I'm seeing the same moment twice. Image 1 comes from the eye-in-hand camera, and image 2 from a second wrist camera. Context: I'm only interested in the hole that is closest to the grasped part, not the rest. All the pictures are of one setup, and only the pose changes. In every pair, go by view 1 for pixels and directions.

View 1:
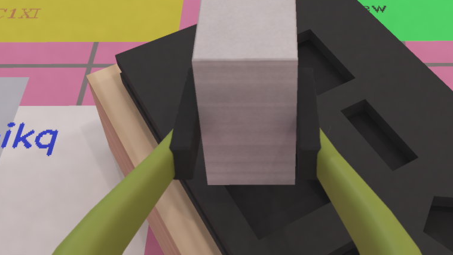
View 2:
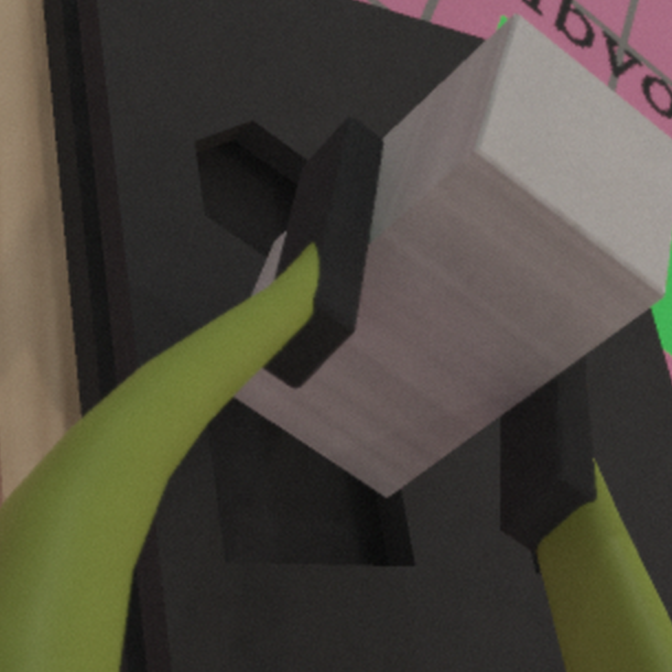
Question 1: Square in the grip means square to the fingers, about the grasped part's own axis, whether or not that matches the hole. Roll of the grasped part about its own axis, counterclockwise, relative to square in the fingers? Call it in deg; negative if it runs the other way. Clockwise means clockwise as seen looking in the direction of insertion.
0

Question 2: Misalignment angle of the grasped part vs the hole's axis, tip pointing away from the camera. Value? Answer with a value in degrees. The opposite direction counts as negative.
-4

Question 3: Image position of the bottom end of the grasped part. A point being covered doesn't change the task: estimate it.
(252, 152)

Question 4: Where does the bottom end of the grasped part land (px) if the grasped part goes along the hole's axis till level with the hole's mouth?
(253, 176)

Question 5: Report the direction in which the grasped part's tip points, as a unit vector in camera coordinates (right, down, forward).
[0.01, 0.73, 0.69]

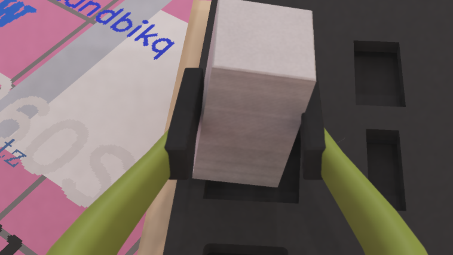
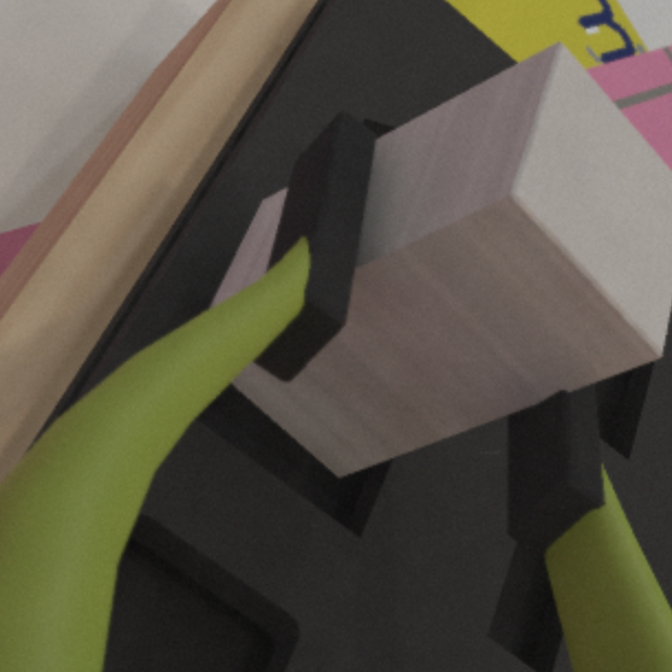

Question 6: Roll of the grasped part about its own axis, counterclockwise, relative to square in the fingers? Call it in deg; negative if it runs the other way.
0

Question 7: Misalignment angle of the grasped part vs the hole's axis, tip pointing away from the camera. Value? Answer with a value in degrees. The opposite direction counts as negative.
1

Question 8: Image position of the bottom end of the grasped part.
(236, 148)

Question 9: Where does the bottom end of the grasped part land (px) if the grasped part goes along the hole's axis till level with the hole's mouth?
(237, 156)

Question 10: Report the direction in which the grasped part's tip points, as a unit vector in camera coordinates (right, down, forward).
[-0.19, 0.66, 0.73]
